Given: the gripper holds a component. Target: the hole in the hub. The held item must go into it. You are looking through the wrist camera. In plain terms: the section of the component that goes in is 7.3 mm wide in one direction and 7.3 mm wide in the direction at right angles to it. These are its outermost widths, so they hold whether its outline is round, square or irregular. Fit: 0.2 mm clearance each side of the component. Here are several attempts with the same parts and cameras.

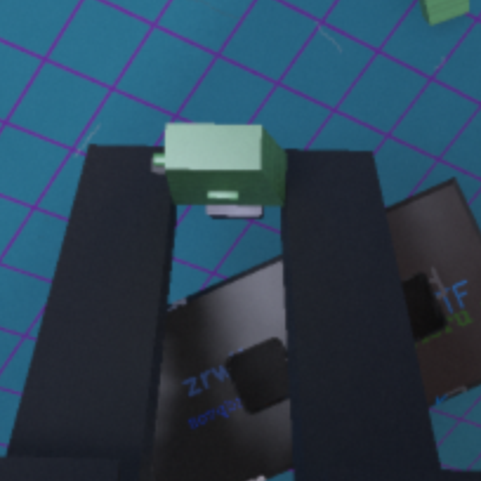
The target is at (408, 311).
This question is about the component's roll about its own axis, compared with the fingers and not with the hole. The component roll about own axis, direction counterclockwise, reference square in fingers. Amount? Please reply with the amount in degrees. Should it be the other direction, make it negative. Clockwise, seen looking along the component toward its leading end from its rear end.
0

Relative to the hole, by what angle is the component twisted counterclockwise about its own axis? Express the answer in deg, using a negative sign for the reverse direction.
-26

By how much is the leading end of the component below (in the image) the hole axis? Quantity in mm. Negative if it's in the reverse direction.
-16.1

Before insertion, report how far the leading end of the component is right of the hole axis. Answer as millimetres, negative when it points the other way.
-23.0

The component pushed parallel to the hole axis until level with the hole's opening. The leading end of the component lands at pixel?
(237, 193)

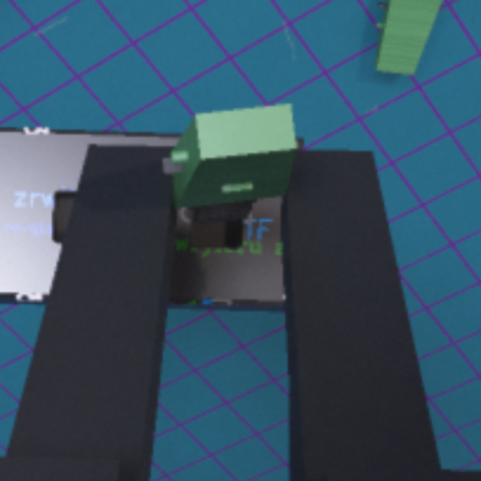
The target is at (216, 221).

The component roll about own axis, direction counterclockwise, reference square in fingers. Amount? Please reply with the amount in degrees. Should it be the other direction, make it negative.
8

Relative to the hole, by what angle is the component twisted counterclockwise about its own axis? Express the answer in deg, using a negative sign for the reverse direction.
8

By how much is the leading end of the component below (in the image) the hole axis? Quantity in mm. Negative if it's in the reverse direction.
-0.3

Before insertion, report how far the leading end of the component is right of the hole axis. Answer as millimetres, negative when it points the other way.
-1.3

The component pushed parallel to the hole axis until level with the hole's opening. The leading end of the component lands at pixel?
(208, 220)
